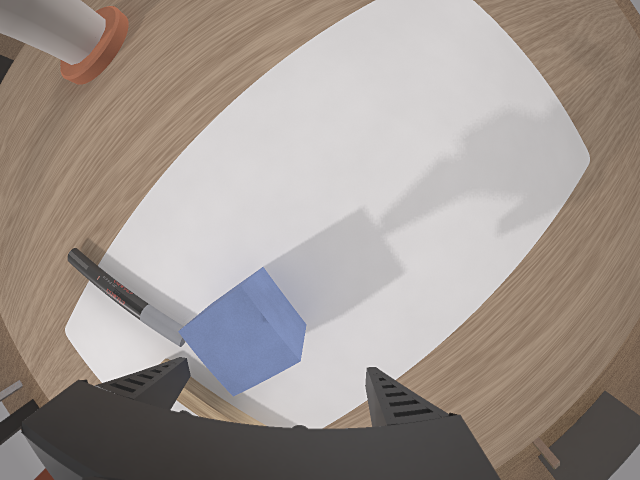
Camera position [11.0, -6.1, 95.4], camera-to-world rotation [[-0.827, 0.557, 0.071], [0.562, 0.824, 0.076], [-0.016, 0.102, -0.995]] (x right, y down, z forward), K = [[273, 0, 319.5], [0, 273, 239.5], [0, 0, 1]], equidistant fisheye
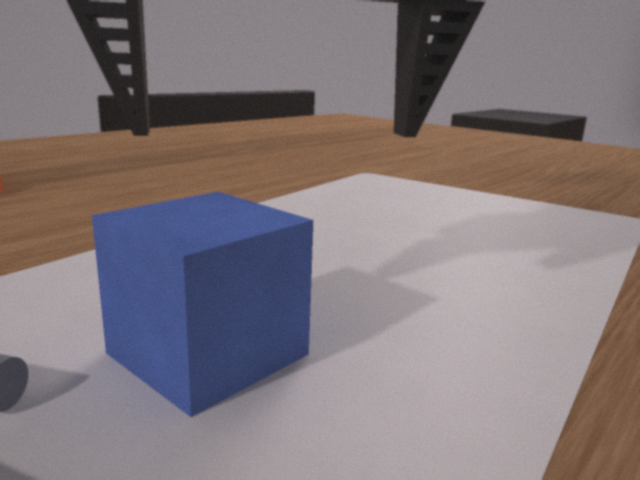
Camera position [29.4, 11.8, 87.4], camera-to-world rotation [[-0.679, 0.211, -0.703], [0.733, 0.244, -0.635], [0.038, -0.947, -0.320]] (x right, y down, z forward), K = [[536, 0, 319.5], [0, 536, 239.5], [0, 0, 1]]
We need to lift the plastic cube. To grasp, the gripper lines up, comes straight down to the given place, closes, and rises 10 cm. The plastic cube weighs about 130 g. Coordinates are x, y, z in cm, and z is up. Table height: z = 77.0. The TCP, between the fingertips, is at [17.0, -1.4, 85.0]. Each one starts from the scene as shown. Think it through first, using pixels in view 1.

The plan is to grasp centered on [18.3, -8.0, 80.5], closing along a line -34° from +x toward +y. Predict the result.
Open fingertips: [149, 255] and [274, 257]
Their height above the table: 3.5 cm
Way in: clear.
Between the pads: nothing. They close 0.7 cm to the side of it.
Answer: The fingers miss it, and close on air.

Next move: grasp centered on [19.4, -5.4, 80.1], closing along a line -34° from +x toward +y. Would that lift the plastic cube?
Open fingertips: [163, 295] and [286, 302]
Their height above the table: 3.1 cm
Way in: clear.
The fingers overlap it by 2.1 cm from their tips.
They meet a corner or a slope.
That's too steep for friction to hold.
Answer: No

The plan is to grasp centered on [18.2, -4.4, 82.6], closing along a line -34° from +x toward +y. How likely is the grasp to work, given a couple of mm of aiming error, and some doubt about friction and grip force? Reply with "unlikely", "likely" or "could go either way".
Open fingertips: [162, 311] and [308, 320]
Their height above the table: 5.6 cm
Way in: clear.
Between the pads: nothing. They close 0.3 cm short of it.
Answer: unlikely
